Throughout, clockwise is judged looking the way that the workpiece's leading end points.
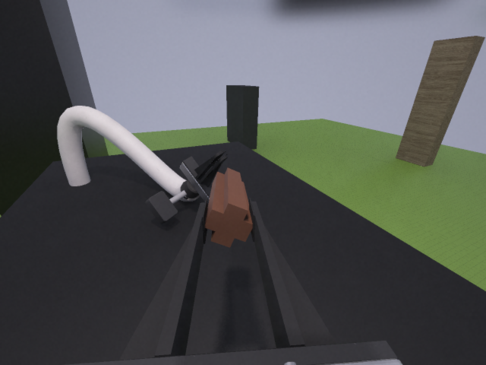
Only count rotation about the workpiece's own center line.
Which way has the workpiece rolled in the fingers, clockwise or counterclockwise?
Clockwise

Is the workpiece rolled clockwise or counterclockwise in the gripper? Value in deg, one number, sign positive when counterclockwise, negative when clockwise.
-24
